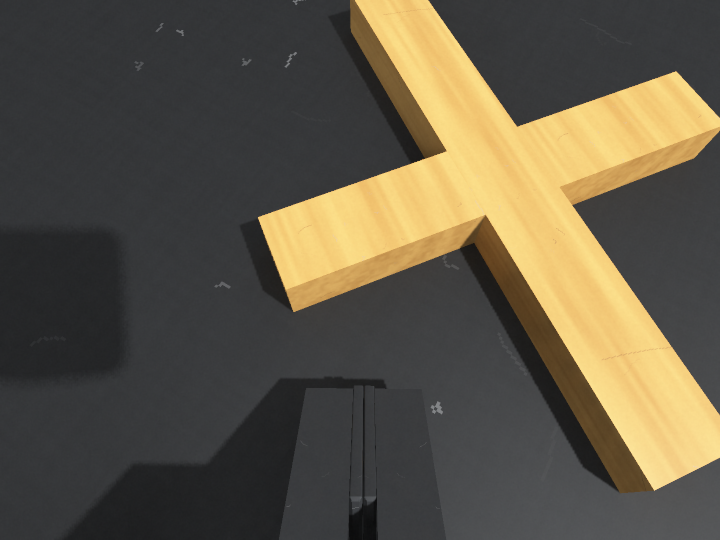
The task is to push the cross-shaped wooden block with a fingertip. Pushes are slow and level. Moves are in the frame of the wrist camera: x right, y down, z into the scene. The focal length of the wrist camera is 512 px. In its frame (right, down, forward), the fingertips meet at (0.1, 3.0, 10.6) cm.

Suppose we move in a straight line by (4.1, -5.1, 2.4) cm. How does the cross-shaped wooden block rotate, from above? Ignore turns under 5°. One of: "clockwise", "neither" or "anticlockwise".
anticlockwise
